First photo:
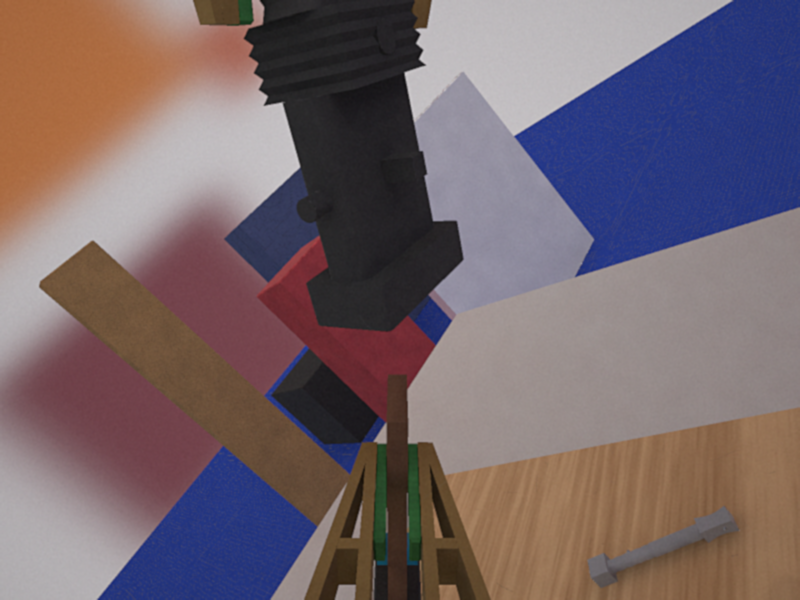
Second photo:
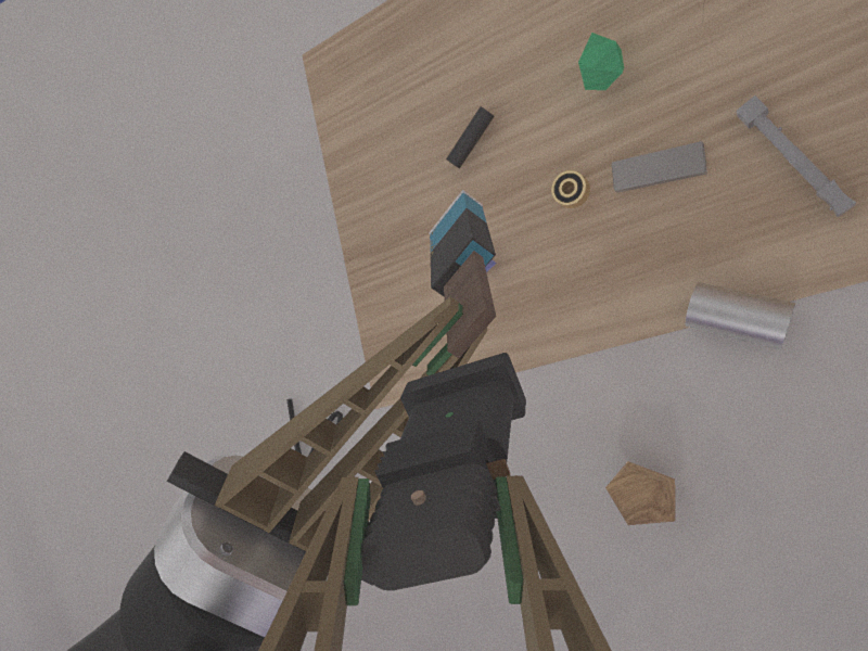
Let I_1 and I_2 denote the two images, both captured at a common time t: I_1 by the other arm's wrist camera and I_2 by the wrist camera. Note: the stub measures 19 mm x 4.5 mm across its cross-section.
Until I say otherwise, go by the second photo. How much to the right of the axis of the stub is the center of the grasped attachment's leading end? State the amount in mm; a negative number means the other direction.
-4
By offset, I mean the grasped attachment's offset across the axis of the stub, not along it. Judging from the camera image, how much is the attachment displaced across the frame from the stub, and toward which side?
4 mm toward the left
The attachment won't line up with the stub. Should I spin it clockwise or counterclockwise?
Spin it 30° counterclockwise.
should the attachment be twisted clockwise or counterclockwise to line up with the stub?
counterclockwise
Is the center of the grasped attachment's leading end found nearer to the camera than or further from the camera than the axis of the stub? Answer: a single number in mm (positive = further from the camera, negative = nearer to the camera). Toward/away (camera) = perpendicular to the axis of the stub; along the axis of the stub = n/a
3
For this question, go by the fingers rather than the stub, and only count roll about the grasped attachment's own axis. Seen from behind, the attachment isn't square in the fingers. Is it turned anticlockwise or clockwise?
anticlockwise
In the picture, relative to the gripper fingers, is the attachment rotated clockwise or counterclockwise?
It's rotated counterclockwise.
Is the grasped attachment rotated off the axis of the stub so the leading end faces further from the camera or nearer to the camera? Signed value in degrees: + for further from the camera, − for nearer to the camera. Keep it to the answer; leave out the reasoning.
8
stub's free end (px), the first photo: (397, 396)
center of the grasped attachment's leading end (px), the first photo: (395, 290)
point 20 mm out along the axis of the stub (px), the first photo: (397, 314)
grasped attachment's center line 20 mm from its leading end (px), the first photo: (372, 189)
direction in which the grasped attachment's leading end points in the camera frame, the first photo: [0.21, 0.89, 0.40]
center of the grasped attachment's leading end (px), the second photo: (465, 392)
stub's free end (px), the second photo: (471, 334)
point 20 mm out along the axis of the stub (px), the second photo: (476, 366)
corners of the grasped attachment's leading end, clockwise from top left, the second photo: (405, 382), (507, 350), (527, 402), (426, 430)
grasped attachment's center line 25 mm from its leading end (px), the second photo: (453, 437)
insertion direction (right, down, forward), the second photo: [-0.01, -0.46, 0.89]
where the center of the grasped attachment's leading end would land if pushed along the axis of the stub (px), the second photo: (460, 345)
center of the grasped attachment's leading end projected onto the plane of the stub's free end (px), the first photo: (395, 410)
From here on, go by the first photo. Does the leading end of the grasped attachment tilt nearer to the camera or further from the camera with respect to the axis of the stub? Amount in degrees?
1° further
